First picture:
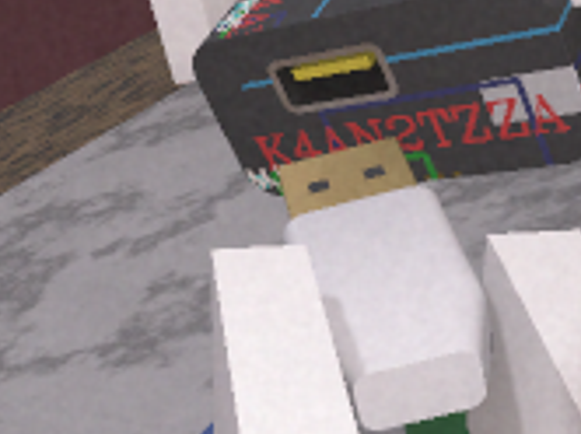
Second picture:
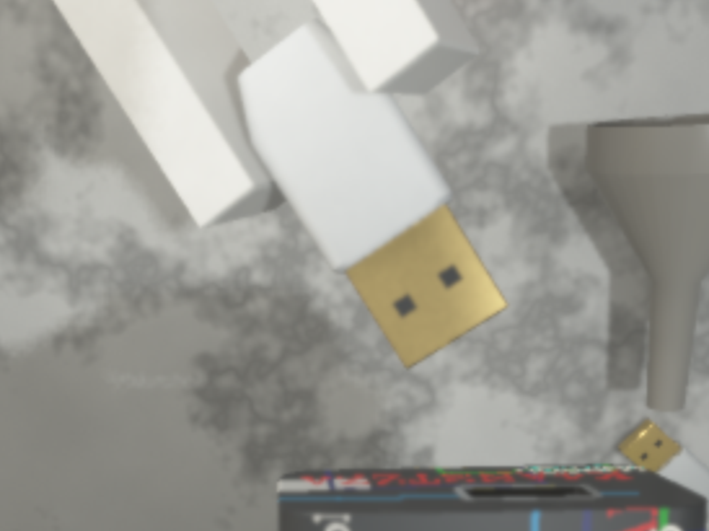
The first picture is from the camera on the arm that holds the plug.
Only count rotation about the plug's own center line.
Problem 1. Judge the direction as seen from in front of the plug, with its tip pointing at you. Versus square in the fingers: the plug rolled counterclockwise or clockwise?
Clockwise
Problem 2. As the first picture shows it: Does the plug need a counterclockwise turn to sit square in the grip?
No
